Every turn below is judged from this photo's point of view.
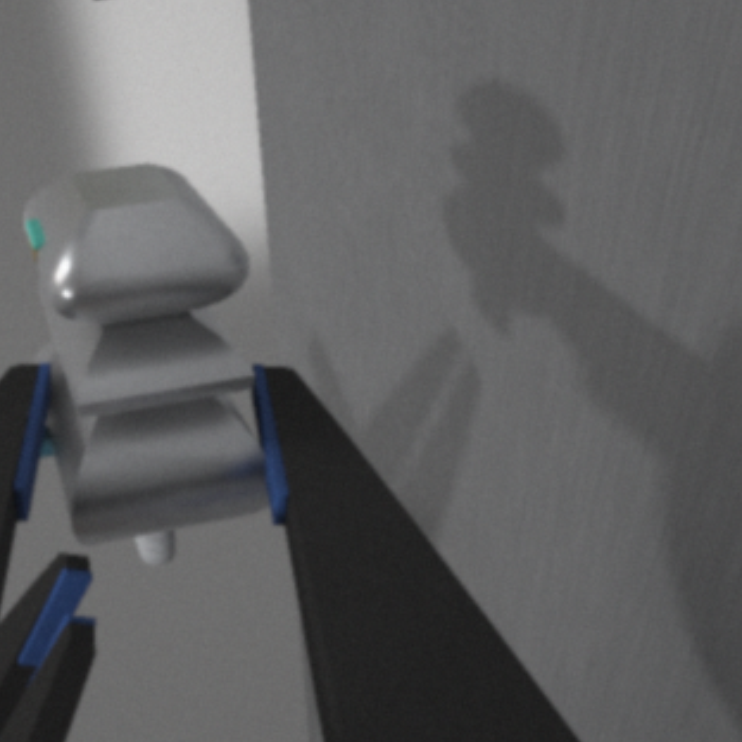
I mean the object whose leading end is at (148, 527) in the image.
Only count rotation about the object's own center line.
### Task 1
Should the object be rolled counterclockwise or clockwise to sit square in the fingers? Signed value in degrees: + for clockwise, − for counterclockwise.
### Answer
14
